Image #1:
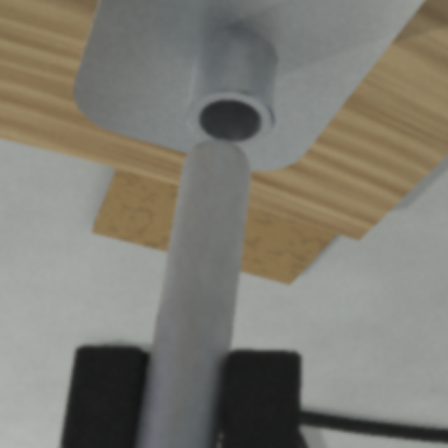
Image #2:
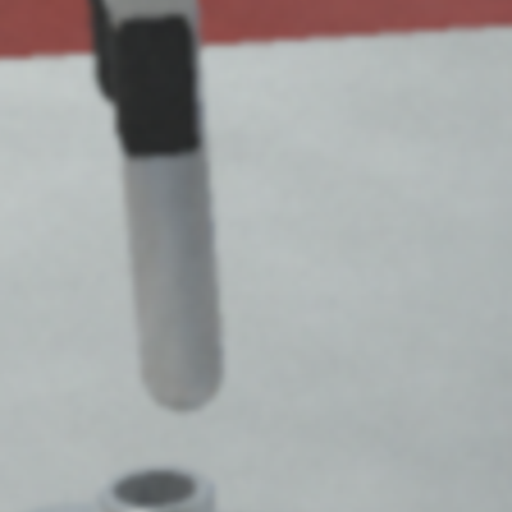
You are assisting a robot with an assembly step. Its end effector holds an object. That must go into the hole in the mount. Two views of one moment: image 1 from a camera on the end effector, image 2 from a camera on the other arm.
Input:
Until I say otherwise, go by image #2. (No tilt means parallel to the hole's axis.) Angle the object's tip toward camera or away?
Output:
away
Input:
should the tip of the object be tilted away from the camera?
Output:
yes
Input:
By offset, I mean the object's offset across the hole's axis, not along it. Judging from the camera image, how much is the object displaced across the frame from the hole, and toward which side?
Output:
3.7 mm toward the right
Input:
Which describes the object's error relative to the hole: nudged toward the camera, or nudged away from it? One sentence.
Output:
It's nudged away from the camera.
